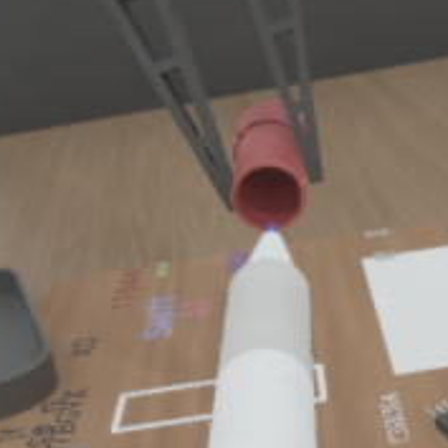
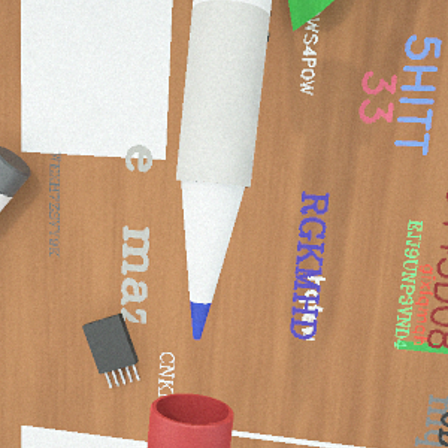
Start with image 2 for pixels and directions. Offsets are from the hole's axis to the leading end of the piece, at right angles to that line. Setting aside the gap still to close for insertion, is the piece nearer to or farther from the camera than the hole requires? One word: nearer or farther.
farther

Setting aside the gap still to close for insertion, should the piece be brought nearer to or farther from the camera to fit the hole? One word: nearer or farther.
nearer

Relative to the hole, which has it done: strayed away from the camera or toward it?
away

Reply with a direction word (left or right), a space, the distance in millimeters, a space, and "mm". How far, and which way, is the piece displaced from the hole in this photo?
left 0.8 mm

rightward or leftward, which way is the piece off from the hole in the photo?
leftward
